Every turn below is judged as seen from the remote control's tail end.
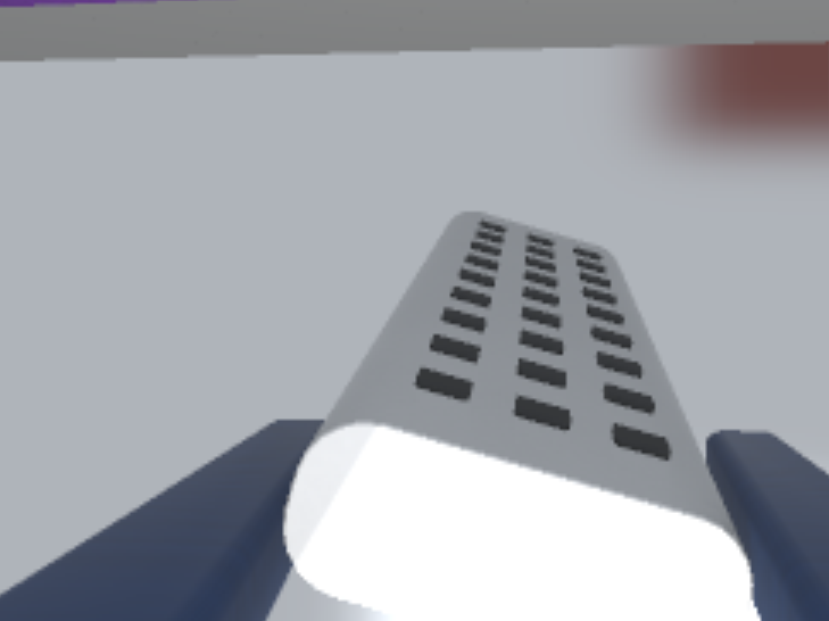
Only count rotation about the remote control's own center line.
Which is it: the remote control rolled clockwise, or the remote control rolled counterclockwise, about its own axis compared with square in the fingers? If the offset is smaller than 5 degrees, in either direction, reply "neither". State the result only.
Clockwise
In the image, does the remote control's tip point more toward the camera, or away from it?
Away
